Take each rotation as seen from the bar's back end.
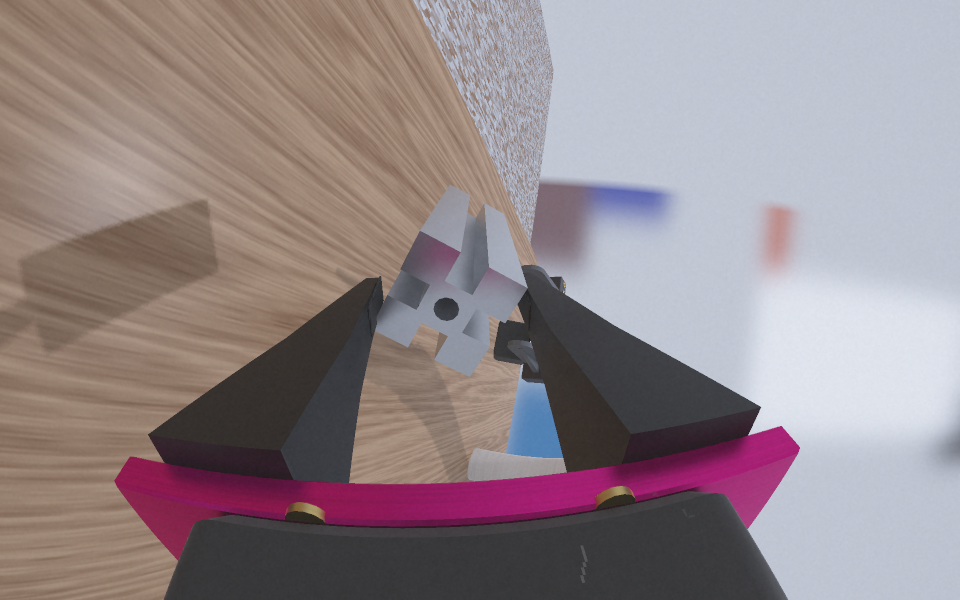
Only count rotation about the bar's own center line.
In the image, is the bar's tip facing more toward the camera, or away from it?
away

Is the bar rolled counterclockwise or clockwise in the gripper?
clockwise

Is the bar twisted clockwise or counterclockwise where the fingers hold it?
clockwise
